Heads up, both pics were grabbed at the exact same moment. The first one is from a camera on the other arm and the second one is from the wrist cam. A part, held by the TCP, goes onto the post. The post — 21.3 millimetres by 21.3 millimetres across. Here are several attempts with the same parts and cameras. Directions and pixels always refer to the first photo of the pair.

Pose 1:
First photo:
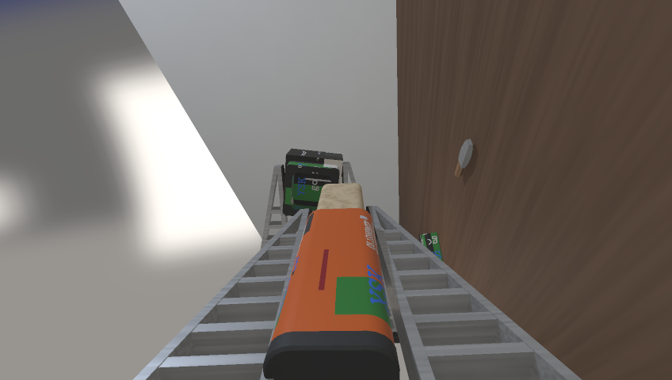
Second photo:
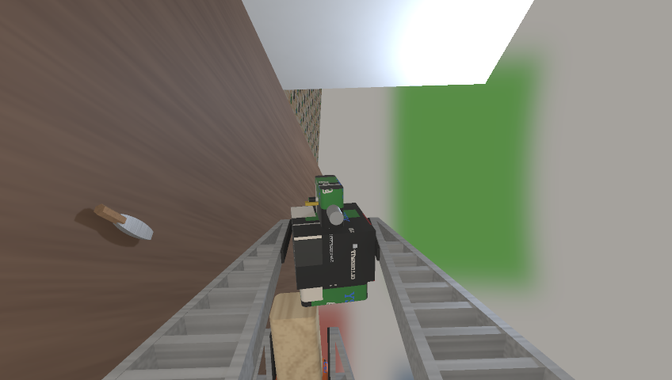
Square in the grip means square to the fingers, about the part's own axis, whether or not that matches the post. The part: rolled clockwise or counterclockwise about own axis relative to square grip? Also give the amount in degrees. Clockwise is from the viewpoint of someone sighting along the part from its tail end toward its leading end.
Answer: counterclockwise, 8°
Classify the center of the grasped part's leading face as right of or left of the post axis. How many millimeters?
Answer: left, 18.0 mm
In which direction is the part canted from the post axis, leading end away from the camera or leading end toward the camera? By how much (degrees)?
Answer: toward, 3°
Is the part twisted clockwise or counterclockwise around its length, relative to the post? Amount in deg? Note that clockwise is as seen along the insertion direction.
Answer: counterclockwise, 8°
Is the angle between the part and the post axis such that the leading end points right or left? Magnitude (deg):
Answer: right, 2°
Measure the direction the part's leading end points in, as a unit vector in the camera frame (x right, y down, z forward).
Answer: [0.00, 0.28, -0.96]

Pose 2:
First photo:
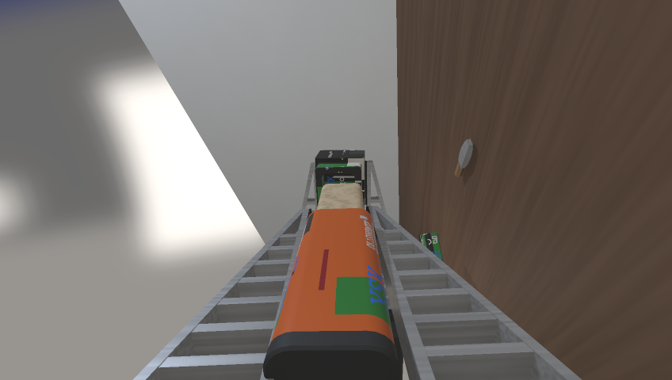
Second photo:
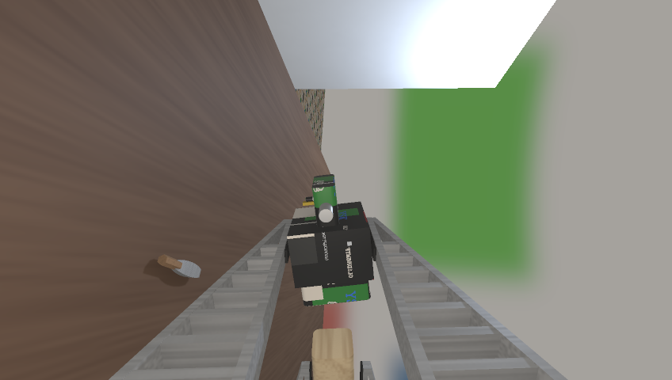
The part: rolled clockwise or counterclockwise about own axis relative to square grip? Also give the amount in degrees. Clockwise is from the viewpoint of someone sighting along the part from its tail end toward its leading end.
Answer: 0°
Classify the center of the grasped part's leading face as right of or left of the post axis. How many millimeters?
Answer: left, 2.8 mm
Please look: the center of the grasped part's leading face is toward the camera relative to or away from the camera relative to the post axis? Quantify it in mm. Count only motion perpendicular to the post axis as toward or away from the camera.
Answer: away, 5.5 mm
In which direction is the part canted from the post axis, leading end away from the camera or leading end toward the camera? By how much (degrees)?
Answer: away, 2°
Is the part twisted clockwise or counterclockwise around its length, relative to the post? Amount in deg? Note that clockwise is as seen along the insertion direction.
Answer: counterclockwise, 1°
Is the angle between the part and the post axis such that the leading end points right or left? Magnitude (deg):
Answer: left, 4°
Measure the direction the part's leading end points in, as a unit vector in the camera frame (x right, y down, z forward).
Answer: [-0.11, 0.35, -0.93]

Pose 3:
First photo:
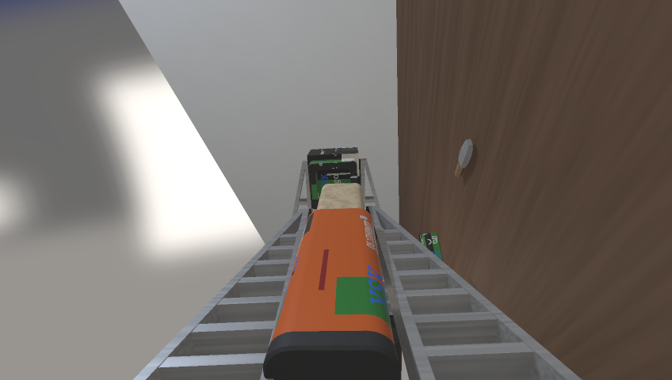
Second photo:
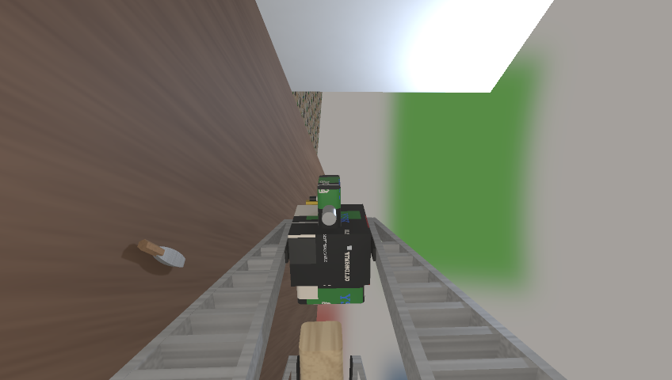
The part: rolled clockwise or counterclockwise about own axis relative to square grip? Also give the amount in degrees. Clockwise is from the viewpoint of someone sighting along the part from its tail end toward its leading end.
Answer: clockwise, 1°
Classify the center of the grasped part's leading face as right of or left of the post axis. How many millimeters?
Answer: left, 5.8 mm
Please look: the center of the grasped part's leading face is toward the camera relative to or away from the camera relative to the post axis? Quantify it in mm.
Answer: away, 0.8 mm
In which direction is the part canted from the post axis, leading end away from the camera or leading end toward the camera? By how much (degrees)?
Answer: toward, 2°
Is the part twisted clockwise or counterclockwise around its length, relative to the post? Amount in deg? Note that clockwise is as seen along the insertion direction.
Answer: clockwise, 1°
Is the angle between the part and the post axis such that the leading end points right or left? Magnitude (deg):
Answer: 0°
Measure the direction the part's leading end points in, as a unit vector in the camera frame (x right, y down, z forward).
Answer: [-0.03, 0.29, -0.96]

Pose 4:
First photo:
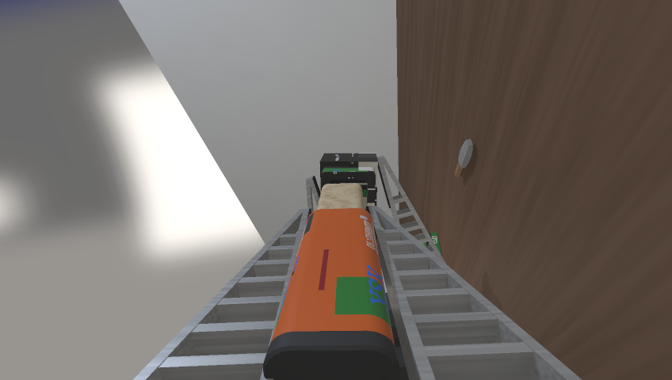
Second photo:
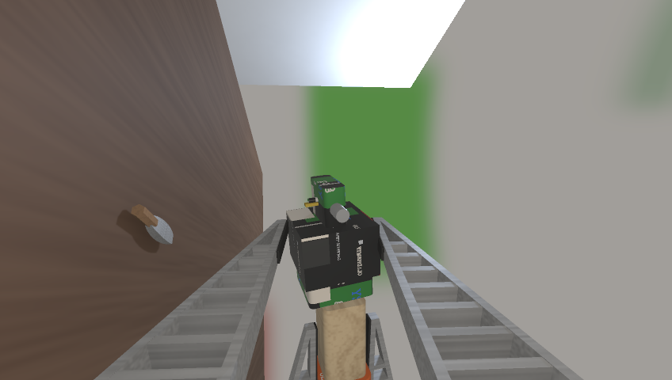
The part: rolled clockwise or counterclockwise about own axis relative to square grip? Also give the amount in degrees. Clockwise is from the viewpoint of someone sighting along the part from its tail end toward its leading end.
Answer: counterclockwise, 17°
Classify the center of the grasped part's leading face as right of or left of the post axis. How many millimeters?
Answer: right, 3.1 mm
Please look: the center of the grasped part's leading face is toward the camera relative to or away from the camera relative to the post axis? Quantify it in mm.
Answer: toward, 0.3 mm
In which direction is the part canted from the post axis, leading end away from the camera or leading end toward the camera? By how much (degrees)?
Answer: 0°
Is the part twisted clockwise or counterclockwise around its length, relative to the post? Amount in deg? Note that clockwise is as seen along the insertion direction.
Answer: counterclockwise, 2°
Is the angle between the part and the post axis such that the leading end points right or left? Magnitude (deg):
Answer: left, 2°
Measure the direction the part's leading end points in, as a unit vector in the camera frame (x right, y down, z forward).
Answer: [-0.07, 0.31, -0.95]

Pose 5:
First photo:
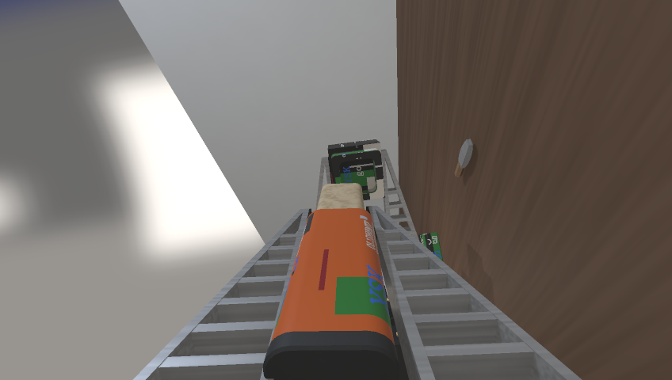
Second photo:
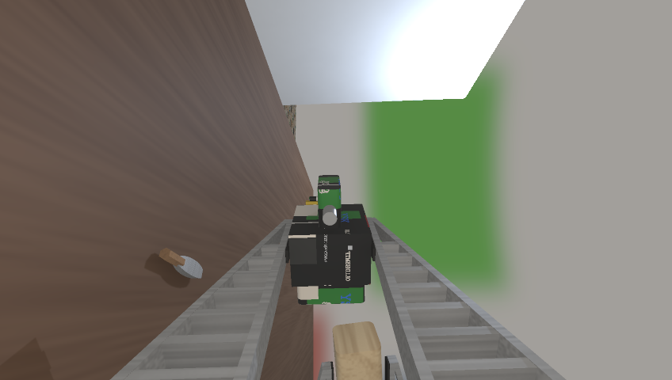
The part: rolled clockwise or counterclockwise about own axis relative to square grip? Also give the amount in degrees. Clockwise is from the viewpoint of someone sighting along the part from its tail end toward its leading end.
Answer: 0°
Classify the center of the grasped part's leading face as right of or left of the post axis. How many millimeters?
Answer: right, 9.5 mm
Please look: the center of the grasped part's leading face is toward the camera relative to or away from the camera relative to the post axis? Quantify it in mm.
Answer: toward, 6.1 mm
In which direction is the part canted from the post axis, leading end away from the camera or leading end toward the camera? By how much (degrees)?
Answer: toward, 4°
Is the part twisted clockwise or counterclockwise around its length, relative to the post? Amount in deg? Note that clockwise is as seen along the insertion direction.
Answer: clockwise, 5°
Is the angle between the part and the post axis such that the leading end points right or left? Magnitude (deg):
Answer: right, 3°
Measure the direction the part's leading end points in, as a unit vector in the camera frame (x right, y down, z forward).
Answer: [0.01, 0.25, -0.97]

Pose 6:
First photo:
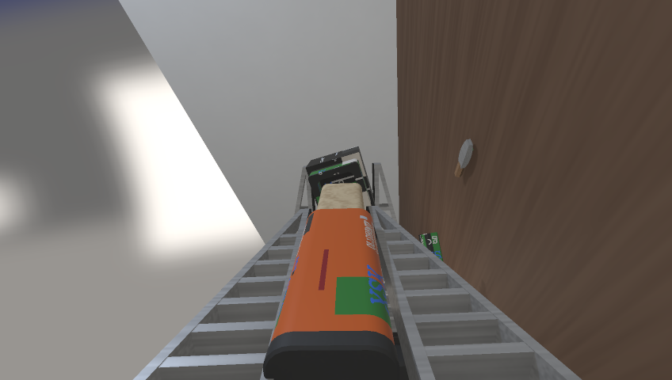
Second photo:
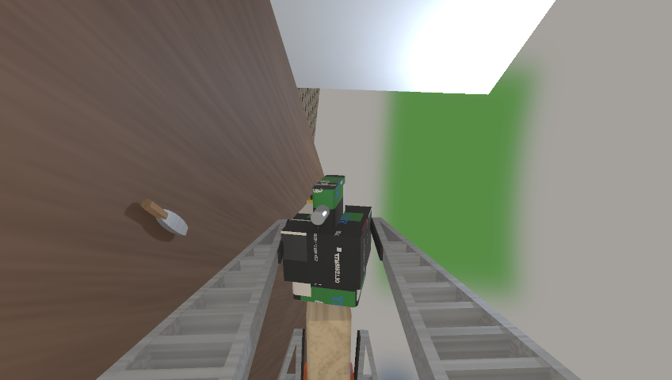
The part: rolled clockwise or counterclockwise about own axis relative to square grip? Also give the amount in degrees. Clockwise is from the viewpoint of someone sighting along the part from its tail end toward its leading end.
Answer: clockwise, 14°
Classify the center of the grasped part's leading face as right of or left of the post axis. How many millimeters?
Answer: left, 1.6 mm
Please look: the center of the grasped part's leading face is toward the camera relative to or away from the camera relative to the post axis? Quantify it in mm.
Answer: toward, 1.0 mm
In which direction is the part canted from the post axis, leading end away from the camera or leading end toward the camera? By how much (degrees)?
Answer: toward, 2°
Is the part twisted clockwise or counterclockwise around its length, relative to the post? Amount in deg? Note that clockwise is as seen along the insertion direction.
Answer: clockwise, 15°
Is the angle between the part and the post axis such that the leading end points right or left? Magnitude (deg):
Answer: left, 1°
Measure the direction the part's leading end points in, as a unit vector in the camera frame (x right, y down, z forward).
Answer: [-0.06, 0.28, -0.96]
